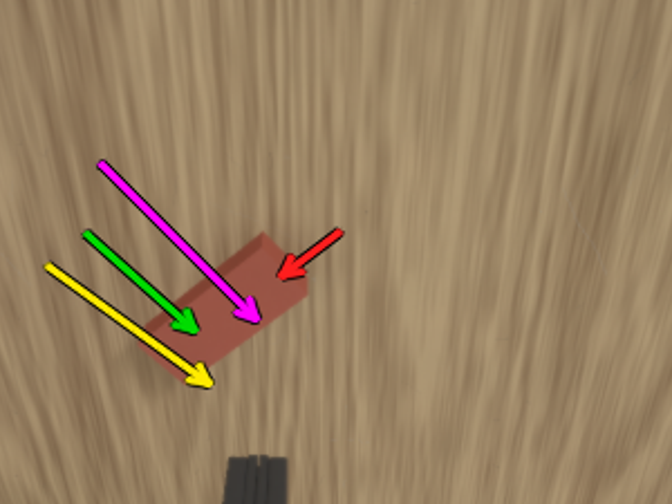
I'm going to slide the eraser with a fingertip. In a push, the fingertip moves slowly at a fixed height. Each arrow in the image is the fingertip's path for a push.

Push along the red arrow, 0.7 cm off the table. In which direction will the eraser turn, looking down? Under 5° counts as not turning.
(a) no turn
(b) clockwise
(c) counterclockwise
a
